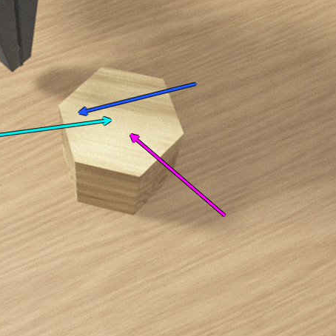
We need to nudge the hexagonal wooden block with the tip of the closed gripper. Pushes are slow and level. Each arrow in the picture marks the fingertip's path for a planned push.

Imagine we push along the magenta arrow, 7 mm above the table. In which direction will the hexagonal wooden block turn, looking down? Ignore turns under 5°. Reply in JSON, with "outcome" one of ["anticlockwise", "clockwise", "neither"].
{"outcome": "anticlockwise"}
